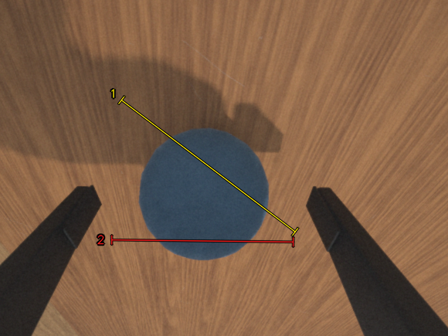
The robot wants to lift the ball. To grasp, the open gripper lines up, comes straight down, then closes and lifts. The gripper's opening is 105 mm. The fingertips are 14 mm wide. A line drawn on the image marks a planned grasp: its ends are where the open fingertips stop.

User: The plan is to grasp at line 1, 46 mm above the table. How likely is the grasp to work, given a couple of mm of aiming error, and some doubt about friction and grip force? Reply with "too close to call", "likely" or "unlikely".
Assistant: unlikely
